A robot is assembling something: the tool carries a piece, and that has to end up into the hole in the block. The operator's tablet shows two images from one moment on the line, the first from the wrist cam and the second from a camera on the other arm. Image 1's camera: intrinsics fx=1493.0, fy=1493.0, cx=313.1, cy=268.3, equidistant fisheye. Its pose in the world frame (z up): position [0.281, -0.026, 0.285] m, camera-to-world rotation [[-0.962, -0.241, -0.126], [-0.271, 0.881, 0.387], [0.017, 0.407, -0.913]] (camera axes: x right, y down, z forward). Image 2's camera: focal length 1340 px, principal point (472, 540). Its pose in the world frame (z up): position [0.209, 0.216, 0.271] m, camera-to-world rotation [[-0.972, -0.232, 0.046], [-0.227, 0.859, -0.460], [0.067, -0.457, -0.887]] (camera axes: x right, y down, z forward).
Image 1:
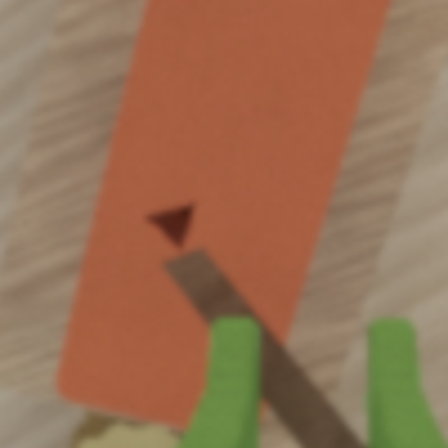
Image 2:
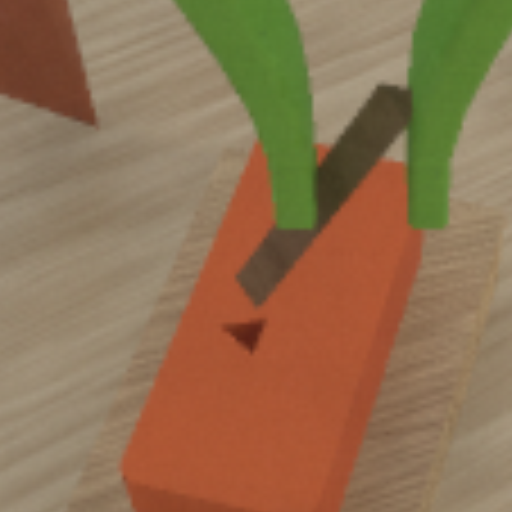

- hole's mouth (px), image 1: (173, 224)
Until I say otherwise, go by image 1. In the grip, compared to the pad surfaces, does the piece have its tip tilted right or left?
left
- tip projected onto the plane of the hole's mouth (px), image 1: (189, 229)
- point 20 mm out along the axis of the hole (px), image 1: (164, 273)
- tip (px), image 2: (254, 289)
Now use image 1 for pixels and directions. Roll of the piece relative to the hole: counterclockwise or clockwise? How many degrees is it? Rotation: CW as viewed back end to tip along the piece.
clockwise, 3°
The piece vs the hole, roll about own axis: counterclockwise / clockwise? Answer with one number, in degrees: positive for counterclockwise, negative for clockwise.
-3
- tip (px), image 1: (184, 265)
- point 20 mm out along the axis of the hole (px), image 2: (238, 268)
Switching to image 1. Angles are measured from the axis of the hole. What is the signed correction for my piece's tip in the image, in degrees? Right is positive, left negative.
26°
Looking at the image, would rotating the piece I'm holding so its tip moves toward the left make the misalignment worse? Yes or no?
Yes
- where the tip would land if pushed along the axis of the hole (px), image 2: (260, 336)
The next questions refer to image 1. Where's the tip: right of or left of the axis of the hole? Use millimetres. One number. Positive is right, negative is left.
+2.8
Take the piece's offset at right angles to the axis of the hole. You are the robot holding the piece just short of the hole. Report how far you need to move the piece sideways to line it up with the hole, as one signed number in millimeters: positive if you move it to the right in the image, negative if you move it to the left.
-2.8 mm
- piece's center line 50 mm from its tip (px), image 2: (368, 144)
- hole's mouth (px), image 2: (247, 332)
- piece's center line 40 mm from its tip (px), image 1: (291, 403)
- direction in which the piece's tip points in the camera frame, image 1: [-0.44, -0.48, 0.76]
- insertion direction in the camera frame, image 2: [-0.07, 0.46, 0.89]
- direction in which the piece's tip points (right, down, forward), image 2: [-0.49, 0.30, 0.82]
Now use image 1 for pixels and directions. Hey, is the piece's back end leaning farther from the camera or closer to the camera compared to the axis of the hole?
farther
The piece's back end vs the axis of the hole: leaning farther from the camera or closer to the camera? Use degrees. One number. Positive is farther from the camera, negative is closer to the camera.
+3
